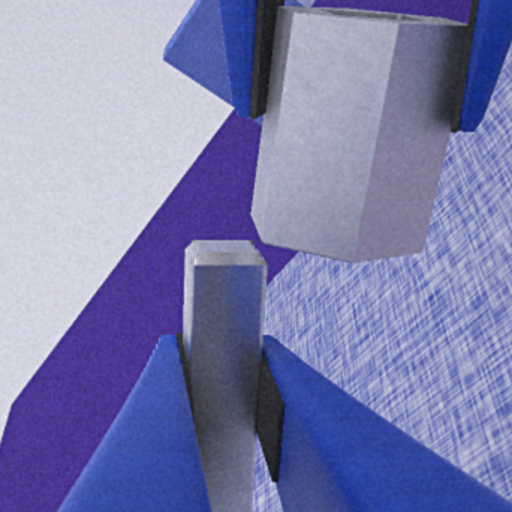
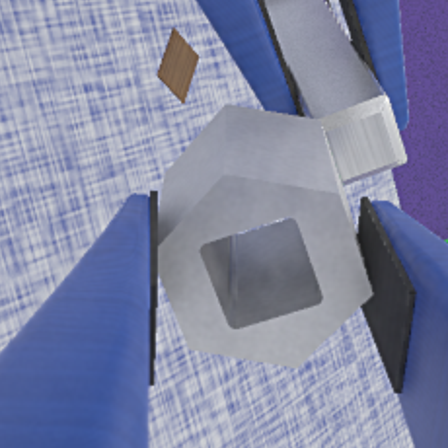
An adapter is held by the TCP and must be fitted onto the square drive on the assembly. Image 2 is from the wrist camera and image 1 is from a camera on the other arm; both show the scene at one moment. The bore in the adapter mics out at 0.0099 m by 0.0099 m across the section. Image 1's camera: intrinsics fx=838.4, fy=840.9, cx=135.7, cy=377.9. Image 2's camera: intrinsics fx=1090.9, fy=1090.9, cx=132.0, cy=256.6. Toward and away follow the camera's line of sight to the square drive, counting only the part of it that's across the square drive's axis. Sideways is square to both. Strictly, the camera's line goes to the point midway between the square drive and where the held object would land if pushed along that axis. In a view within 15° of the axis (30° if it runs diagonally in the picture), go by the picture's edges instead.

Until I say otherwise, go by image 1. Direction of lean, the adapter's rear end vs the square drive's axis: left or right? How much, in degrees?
4 degrees right
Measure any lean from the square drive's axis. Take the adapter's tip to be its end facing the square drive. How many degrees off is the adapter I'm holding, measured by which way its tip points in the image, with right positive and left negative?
-4°
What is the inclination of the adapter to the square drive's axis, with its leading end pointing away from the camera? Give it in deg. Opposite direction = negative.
6
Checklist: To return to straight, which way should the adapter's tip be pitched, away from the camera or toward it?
The tip should be pitched 6° toward the camera.
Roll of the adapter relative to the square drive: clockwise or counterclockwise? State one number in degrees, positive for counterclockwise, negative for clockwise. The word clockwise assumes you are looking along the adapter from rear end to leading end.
-1
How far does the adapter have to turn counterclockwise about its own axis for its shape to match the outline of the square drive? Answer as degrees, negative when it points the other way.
1
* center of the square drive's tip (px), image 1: (225, 246)
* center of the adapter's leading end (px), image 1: (332, 234)
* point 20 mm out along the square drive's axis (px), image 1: (232, 76)
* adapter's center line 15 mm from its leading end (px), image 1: (354, 109)
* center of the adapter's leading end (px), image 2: (256, 188)
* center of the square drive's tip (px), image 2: (361, 146)
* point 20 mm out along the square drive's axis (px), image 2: (400, 221)
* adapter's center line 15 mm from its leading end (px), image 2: (259, 235)
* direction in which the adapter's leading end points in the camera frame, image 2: [0.08, -0.40, 0.91]
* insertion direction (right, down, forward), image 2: [-0.01, -0.47, 0.88]
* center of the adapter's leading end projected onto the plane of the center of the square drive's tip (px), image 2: (255, 182)
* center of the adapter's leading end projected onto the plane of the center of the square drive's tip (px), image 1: (331, 247)
